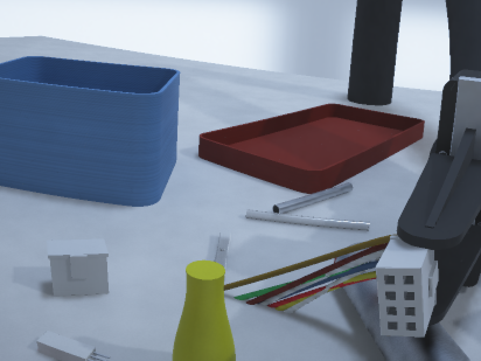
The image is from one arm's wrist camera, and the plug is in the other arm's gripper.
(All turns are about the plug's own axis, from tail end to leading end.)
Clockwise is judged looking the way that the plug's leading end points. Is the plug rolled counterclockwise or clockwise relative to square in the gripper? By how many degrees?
clockwise, 12°
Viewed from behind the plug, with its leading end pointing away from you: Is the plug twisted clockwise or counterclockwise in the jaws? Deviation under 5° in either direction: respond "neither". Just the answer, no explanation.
clockwise
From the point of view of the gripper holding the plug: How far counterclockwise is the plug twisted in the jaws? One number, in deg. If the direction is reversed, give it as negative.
-12
